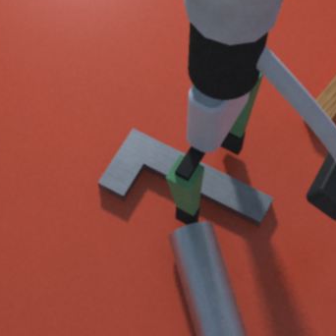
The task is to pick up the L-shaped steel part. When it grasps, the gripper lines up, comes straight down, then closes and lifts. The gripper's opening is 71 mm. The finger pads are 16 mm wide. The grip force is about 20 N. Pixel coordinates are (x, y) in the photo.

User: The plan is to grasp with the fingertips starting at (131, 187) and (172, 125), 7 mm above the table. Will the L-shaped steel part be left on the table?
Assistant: Yes.
